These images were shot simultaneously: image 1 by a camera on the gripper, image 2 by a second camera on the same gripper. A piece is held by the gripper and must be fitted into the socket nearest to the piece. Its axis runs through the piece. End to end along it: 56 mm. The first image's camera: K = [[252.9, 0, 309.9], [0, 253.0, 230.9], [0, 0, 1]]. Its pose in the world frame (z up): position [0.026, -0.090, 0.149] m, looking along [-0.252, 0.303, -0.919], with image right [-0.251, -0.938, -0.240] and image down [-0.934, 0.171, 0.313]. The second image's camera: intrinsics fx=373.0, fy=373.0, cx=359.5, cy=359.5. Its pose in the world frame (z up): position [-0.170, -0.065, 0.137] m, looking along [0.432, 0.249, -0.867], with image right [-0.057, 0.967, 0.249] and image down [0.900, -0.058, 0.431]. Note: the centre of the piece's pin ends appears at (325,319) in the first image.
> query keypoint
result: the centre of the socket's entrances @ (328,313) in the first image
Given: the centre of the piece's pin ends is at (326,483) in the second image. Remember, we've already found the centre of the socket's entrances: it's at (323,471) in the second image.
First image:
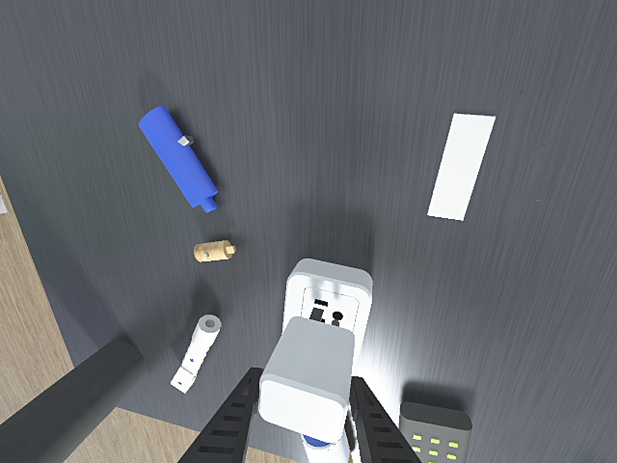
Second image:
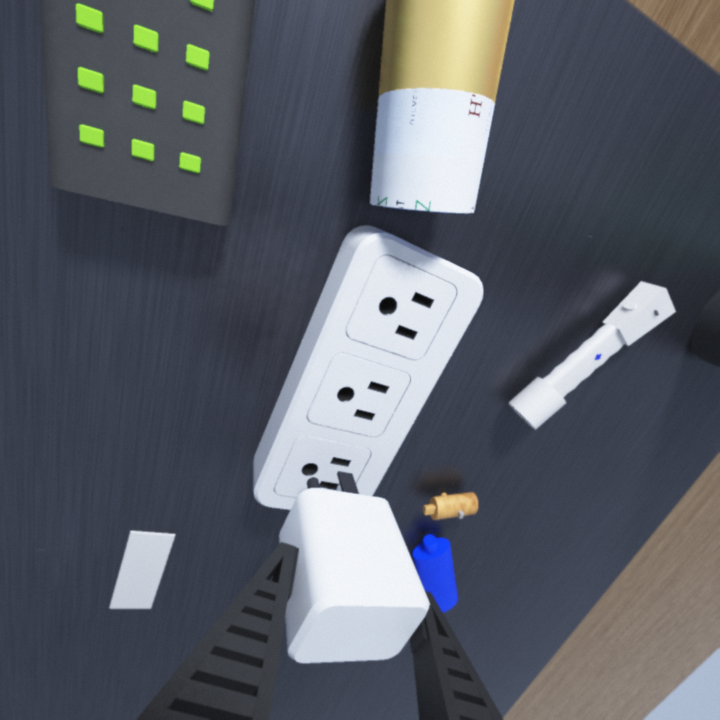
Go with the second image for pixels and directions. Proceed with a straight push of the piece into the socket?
Yes. It's lined up and straight, so push it straight in.
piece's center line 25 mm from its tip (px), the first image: (316,352)
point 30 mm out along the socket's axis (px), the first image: (317,350)
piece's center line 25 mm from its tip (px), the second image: (339,536)
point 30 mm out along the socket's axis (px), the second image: (337,533)
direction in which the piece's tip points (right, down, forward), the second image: [-0.25, -0.43, 0.87]
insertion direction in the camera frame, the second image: [-0.25, -0.43, 0.87]
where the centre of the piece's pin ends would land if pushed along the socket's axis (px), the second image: (323,472)
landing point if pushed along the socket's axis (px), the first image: (327,313)
